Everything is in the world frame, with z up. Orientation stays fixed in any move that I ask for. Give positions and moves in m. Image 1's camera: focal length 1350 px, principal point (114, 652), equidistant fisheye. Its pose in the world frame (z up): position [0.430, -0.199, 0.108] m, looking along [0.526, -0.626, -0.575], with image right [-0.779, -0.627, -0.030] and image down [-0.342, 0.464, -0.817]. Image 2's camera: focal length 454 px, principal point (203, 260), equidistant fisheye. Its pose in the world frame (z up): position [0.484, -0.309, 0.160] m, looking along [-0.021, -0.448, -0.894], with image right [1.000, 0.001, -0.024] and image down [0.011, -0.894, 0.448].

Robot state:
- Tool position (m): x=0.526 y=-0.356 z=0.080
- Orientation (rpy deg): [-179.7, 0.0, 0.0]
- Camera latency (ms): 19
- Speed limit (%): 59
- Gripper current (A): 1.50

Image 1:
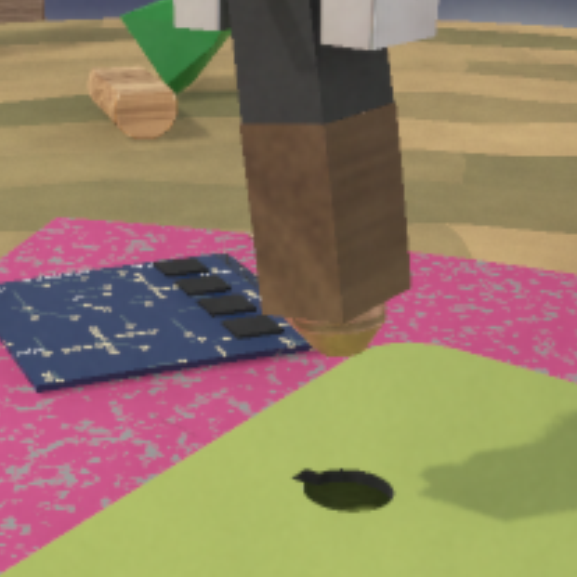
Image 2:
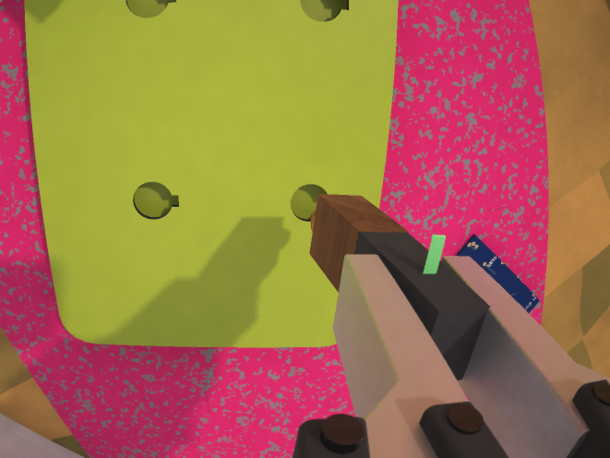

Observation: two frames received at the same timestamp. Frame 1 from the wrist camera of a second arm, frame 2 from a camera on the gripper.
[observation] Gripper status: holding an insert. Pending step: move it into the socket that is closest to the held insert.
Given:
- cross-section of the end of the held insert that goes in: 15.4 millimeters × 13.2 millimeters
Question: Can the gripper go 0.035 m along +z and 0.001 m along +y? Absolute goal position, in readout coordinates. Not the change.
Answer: x=0.526 y=-0.355 z=0.115

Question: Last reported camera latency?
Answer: 19 ms

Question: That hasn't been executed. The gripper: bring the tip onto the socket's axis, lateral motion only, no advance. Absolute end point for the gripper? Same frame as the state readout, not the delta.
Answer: x=0.526 y=-0.361 z=0.080
